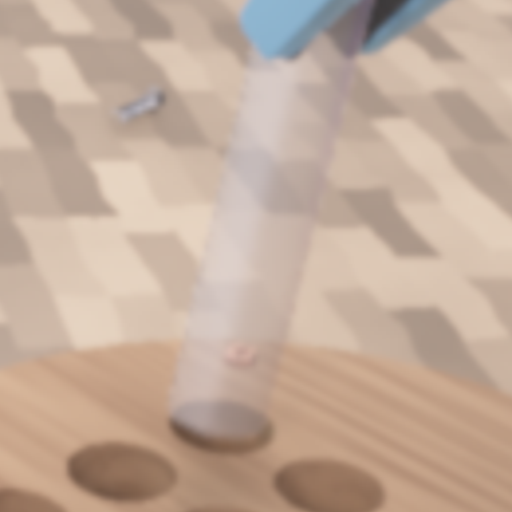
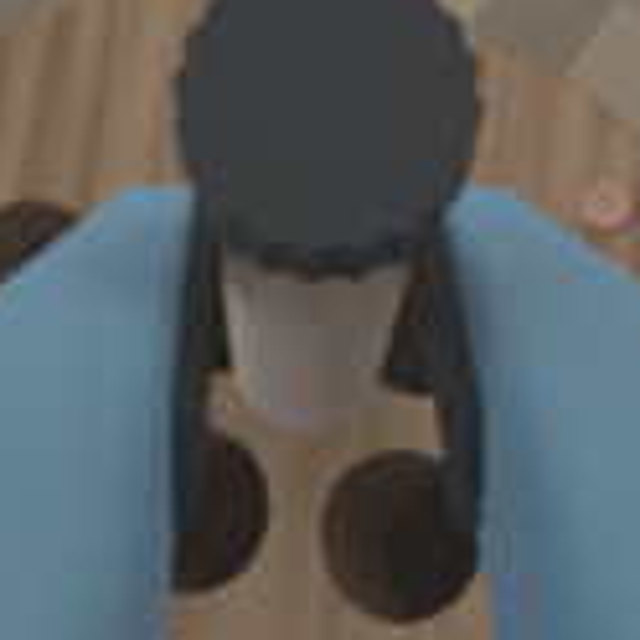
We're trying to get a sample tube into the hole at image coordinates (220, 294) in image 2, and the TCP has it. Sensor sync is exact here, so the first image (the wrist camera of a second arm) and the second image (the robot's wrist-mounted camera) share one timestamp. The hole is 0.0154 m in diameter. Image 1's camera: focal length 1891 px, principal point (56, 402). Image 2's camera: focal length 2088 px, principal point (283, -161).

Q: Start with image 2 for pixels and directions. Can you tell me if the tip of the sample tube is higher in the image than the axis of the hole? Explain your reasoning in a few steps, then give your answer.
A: Tip at (306, 359), hole at (220, 294)
Gap along the axis ≈ 7.0 mm
Pushed straight in, it lands at (320, 369)
Its miss has a component of 79.0 px down in the image
Scale that way ≈ 10.5 px/mm
Offset = 79.0 / 10.5 = 7.5 mm
Answer: no

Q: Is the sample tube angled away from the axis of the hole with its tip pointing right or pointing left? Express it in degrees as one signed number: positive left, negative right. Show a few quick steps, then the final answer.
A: Tip at (306, 359)
50 mm back along its center line: (315, 246)
If it were straight, that would be at (170, 256)
The difference has a component of 142.2 px right
At about 13.83 px/mm, that's 142.2 / 13.83 = 10.3 mm
Its rear end leans asin(10.3 / 50) = 12° that way, so its tip points left
Answer: 12

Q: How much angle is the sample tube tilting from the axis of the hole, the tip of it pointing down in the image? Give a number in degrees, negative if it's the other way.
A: 1

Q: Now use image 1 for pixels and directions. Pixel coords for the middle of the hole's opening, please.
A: (122, 471)

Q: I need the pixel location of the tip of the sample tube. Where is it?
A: (214, 422)

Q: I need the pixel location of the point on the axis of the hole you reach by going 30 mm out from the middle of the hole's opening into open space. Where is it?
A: (143, 275)

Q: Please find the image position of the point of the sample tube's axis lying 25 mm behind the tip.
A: (256, 249)

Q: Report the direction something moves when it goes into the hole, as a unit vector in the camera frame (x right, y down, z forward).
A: [-0.07, 0.86, 0.50]

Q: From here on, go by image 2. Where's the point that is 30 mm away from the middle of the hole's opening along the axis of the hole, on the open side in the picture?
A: (138, 232)

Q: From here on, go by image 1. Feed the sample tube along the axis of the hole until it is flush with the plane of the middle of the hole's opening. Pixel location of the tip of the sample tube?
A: (208, 465)
